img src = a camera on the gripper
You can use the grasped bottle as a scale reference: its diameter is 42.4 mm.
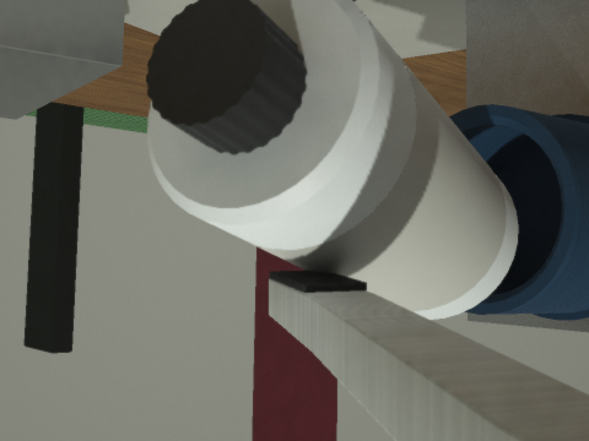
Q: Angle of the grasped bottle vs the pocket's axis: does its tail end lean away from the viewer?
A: No
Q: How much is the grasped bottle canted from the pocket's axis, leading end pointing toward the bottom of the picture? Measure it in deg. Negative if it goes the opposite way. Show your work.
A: Leading end at (430, 235)
50 mm back along its center line: (348, 170)
If it were straight, that would be at (269, 225)
The difference has a component of 59.7 px toward the top of the picture
At about 4.89 px/mm, that's 59.7 / 4.89 = 12.2 mm
Its tail end leans asin(12.2 / 50) = 14° that way, so its leading end points toward the bottom of the picture
Final answer: 14
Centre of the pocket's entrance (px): (478, 208)
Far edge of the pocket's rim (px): (412, 204)
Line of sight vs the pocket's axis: 38°
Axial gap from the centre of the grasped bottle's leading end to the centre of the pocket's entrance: 17.7 mm
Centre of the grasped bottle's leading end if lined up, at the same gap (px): (431, 204)
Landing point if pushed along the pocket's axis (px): (477, 238)
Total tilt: 25°
